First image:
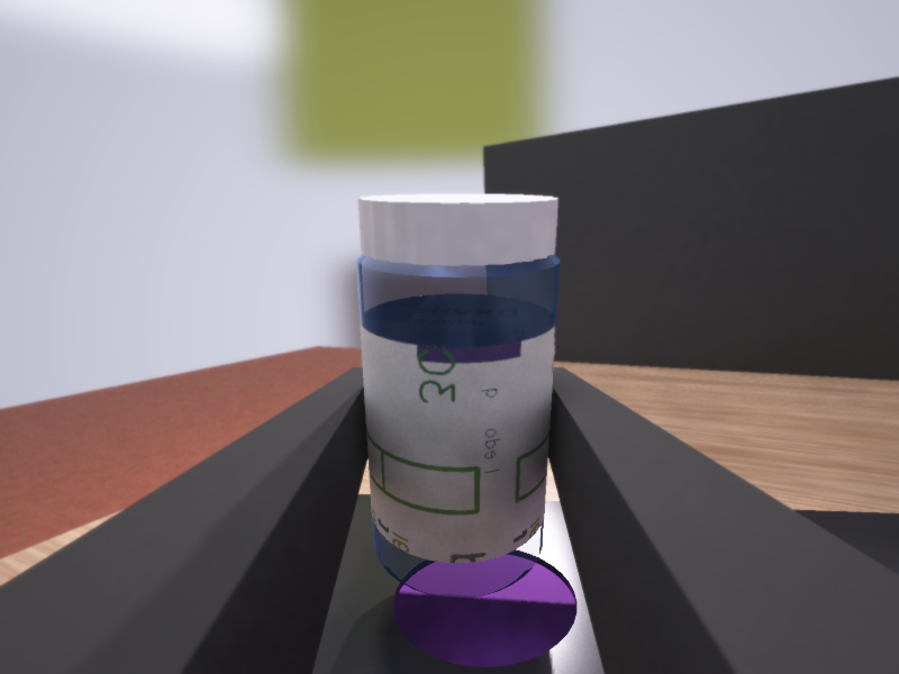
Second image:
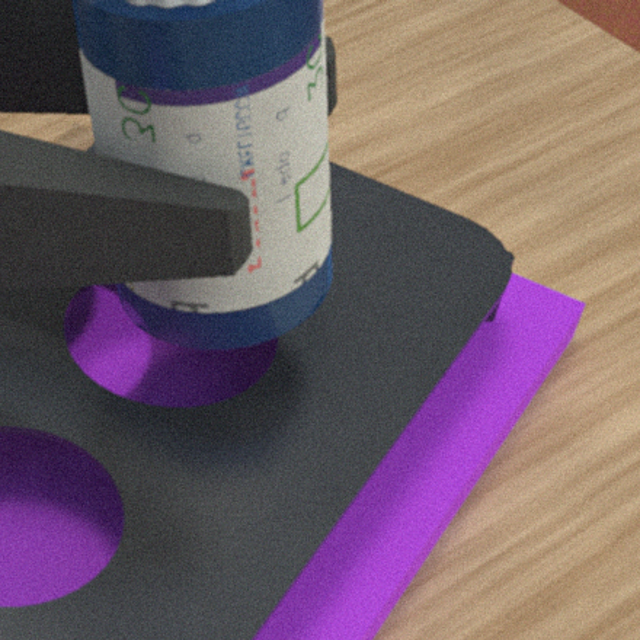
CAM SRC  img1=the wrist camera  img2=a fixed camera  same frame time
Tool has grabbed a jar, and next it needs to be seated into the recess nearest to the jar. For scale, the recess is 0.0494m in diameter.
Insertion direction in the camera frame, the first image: [0.03, 0.99, 0.11]
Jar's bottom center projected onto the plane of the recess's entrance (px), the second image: [218, 325]
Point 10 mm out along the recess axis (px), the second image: [174, 297]
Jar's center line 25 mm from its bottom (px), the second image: [216, 193]
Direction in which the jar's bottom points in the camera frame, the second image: [0.14, 0.66, 0.74]
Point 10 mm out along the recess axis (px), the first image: [482, 560]
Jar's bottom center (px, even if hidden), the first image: [458, 535]
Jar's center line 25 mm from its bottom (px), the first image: [458, 459]
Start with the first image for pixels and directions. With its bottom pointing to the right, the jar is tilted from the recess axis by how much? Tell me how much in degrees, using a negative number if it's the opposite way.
-2
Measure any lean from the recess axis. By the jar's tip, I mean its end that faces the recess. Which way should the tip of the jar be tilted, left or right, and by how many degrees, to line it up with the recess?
Right, 2 degrees
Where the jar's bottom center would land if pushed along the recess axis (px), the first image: [459, 575]
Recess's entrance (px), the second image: [170, 330]
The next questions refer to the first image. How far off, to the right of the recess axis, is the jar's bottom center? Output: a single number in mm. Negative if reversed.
-6.7
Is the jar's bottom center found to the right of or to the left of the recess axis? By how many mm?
6.7 mm left
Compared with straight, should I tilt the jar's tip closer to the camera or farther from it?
Closer to the camera.
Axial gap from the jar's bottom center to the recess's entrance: 12.3 mm
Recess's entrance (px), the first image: [484, 595]
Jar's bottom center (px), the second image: [224, 284]
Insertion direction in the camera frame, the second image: [-0.04, 0.63, 0.78]
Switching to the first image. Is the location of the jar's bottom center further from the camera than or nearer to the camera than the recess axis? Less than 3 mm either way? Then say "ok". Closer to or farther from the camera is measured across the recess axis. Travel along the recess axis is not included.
Further
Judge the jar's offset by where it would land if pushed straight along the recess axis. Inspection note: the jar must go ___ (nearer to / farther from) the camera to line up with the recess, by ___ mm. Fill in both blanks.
Nearer to, 9.2 mm
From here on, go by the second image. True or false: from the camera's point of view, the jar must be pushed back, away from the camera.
False
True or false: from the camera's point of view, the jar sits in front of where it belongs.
False
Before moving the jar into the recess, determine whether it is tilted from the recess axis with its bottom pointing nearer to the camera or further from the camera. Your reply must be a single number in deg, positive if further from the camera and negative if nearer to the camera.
-1
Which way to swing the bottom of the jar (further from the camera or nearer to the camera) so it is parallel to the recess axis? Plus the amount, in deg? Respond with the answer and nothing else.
1 degree further
